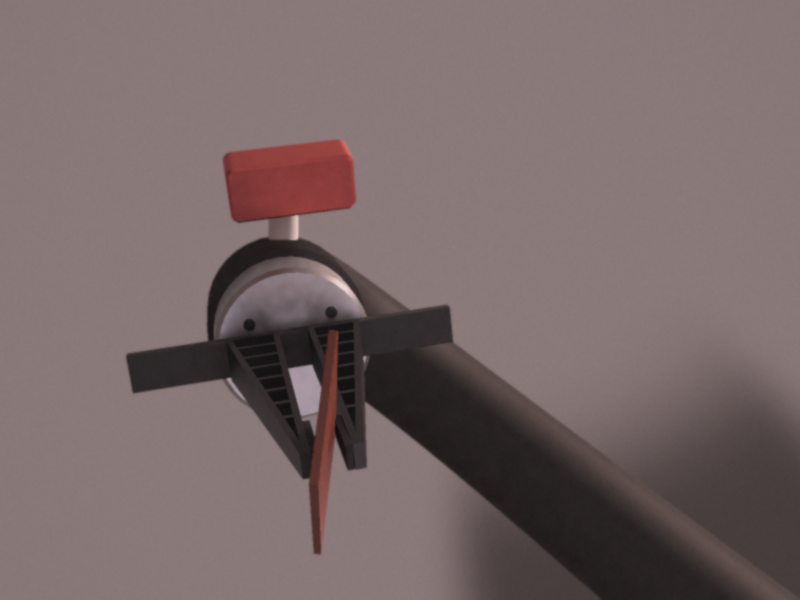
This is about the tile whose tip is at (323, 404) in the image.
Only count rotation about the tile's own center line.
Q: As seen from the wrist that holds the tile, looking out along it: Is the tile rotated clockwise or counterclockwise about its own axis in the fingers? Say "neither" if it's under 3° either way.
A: Counterclockwise
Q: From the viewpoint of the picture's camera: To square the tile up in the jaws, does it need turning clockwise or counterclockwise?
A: Counterclockwise
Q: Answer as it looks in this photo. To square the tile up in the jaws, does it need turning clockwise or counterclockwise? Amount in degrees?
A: 16.7° counterclockwise
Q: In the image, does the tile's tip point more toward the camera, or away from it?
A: Toward
